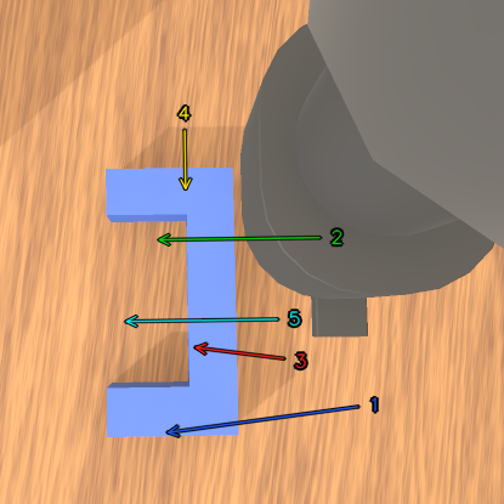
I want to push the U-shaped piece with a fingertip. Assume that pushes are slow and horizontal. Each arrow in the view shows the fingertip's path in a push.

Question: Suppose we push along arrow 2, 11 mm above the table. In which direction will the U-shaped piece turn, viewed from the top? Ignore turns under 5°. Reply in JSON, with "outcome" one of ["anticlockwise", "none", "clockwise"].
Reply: {"outcome": "anticlockwise"}

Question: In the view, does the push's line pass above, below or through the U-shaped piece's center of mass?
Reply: Above it

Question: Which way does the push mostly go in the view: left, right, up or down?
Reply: left

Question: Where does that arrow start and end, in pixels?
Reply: From [320, 237] to [159, 239]
